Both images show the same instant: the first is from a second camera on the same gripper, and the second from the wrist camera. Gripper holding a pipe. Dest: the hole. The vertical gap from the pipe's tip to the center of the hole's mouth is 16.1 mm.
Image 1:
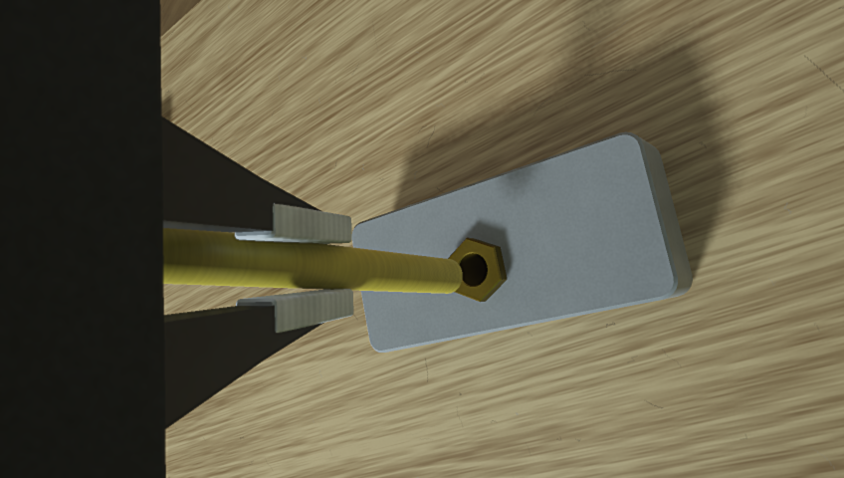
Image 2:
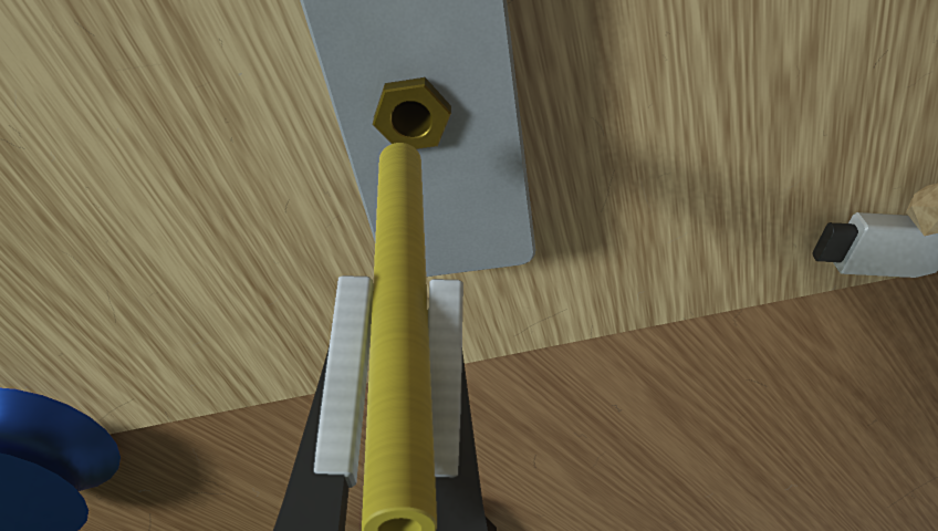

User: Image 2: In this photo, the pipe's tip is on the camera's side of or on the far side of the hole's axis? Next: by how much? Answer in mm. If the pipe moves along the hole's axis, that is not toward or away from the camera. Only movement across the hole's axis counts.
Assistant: 2 mm to the far side
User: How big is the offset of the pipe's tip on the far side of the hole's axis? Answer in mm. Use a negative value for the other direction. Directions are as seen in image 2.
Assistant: 2
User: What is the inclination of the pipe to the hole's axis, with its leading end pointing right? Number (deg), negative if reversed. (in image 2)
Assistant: -3
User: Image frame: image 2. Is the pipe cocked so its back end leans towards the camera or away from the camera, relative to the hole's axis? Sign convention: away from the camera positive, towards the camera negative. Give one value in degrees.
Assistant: -1
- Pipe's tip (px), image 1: (447, 276)
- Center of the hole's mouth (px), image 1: (472, 269)
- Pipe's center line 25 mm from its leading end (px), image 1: (389, 271)
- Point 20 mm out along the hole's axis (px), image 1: (435, 270)
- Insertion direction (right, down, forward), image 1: [0.55, 0.03, 0.83]
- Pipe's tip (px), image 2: (400, 161)
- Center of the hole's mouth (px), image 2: (411, 119)
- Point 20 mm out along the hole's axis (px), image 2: (407, 165)
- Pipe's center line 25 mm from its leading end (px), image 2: (400, 229)
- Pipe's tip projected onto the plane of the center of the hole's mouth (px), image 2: (404, 124)
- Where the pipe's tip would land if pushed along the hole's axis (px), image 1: (476, 275)
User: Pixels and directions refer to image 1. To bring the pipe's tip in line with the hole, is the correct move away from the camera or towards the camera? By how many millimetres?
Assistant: 1 mm away
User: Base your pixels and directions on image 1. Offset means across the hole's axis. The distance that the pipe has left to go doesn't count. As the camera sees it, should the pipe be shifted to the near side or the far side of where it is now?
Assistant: the far side
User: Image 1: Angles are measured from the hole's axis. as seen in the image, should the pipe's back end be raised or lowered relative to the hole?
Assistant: it should be lowered.
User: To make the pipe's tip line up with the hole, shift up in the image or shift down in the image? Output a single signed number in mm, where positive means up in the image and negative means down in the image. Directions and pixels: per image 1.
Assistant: 2
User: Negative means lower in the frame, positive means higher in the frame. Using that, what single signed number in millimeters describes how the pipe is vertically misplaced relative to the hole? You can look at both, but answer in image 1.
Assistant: -2 mm
